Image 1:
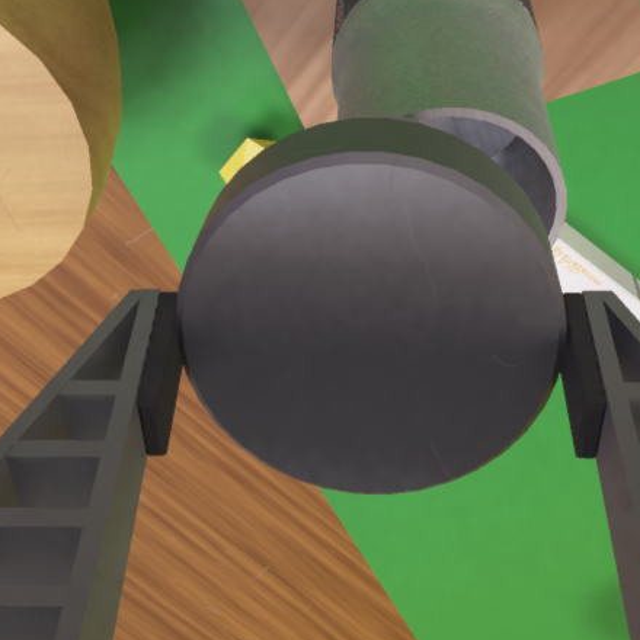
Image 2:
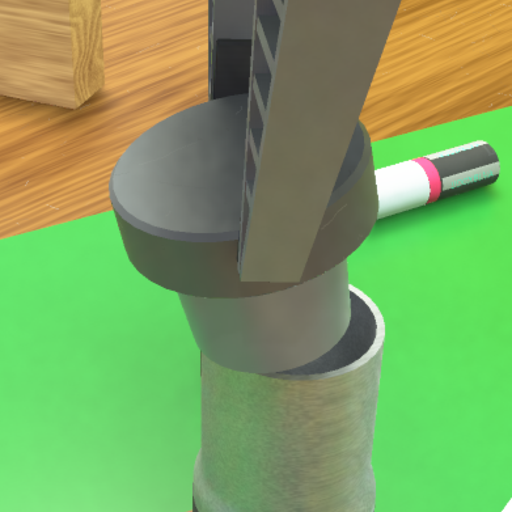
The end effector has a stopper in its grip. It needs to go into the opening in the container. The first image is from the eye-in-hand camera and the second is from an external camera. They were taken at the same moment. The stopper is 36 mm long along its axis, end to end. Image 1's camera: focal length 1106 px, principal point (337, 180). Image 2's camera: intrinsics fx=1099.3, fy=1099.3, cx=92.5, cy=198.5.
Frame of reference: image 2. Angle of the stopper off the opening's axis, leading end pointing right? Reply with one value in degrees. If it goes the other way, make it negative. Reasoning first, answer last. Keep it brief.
Leading end at (270, 317)
30 mm back along its center line: (241, 186)
If it were straight, that would be at (276, 178)
The difference has a component of 33.7 px left
At about 5.87 px/mm, that's 33.7 / 5.87 = 5.7 mm
Its rear end leans asin(5.7 / 30) = 11° that way, so its leading end points right
Answer: 11
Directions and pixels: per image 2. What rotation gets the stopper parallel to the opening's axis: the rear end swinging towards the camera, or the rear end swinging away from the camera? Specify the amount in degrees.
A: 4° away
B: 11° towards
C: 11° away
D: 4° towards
A
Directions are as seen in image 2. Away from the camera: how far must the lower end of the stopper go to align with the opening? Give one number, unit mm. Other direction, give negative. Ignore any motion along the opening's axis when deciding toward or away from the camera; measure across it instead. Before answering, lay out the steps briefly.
Image 2: leading end at (270, 317), opening at (291, 320)
Image 1: leading end at (380, 211), opening at (448, 209)
Let g be the gap along the axis, d the offset away from image 2's camera, and s the offset to the right in image 2
s ≈ -4.1 mm
In image 2 it looks 0.3 mm out along the axis: 0.8 g + 0.61 d + 0.01 s = 0.3
In image 1 it looks -9.7 mm across the axis (right is positive): 0.96 d - 0.27 s = -9.7
Solving: g = 9.0 mm, d = -11.3 mm
Answer: 11.3
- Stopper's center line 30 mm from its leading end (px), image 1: (370, 312)
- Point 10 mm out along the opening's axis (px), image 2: (293, 279)
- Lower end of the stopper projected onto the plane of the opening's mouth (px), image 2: (268, 355)
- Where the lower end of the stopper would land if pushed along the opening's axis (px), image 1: (380, 176)
